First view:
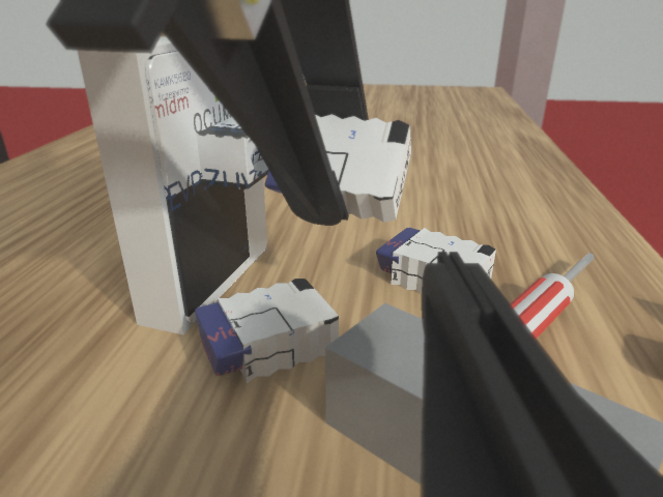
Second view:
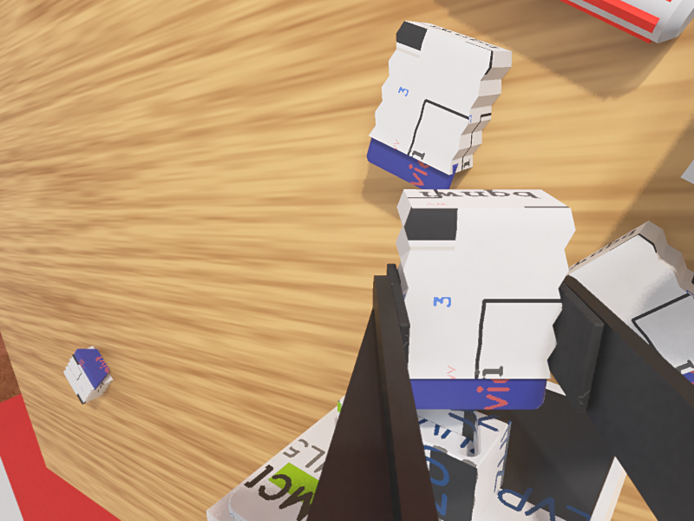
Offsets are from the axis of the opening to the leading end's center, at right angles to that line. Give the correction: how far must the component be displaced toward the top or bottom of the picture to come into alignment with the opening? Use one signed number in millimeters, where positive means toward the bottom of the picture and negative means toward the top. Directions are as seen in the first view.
-3.5 mm
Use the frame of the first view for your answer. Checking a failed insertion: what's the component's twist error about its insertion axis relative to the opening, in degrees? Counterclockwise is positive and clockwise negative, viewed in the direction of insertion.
37°
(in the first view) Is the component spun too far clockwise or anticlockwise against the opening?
anticlockwise
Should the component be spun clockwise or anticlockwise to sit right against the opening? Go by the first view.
clockwise
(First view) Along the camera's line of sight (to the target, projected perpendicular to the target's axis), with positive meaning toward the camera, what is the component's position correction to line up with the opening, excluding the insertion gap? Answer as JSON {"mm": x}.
{"mm": -10.9}
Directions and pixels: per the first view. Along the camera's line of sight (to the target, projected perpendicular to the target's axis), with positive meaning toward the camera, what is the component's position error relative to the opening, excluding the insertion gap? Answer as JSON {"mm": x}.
{"mm": 10.9}
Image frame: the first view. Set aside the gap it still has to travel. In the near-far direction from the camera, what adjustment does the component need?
Move it farther from the camera.
